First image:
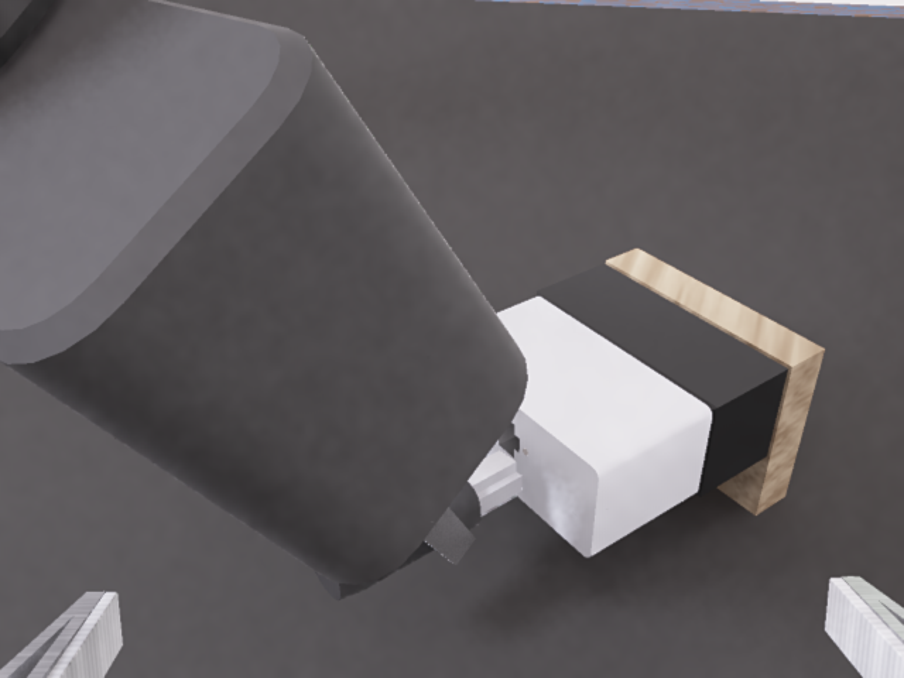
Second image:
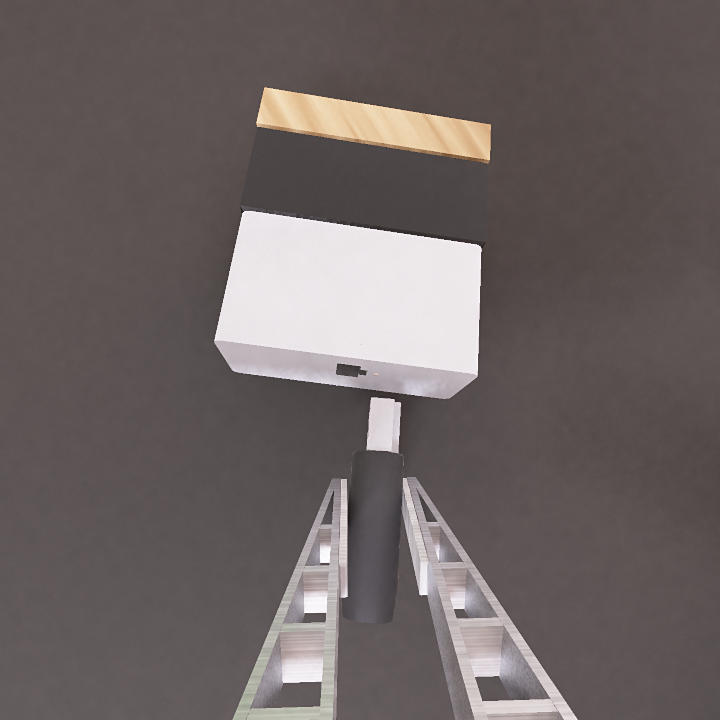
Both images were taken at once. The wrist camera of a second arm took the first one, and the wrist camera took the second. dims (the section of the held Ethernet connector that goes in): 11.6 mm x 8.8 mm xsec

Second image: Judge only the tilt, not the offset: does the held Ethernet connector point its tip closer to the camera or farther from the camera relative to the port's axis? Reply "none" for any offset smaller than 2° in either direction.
none

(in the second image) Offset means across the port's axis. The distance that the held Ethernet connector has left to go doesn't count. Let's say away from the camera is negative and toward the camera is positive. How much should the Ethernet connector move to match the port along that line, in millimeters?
+2.3 mm

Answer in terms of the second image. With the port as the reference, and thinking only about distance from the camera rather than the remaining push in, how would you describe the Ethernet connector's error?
Further from the camera than the target

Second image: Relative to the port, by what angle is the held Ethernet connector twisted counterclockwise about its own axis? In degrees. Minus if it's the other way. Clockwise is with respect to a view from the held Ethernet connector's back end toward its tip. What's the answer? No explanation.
4

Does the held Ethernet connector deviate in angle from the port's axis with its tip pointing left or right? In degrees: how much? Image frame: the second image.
2° left

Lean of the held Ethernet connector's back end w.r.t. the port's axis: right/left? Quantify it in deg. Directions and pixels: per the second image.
2° right

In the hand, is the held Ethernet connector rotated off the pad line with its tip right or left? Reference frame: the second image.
Right

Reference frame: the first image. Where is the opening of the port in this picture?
[506, 435]

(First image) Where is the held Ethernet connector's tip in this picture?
[509, 472]

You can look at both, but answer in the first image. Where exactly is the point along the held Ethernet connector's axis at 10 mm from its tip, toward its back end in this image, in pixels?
[479, 489]

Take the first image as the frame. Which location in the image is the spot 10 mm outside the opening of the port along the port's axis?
[477, 449]

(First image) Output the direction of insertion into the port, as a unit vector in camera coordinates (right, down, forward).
[0.81, -0.34, 0.47]

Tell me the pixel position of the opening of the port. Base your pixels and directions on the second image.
[347, 370]

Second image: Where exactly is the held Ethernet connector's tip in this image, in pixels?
[381, 402]

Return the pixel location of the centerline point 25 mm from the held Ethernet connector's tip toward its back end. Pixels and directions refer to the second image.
[375, 490]

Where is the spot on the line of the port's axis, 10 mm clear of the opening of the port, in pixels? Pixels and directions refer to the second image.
[343, 403]

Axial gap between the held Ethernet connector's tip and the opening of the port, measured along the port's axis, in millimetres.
7.9 mm

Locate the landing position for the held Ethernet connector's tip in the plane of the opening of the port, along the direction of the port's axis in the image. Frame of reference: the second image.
[384, 376]

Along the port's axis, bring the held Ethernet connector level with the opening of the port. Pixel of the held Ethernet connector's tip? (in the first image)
[532, 460]
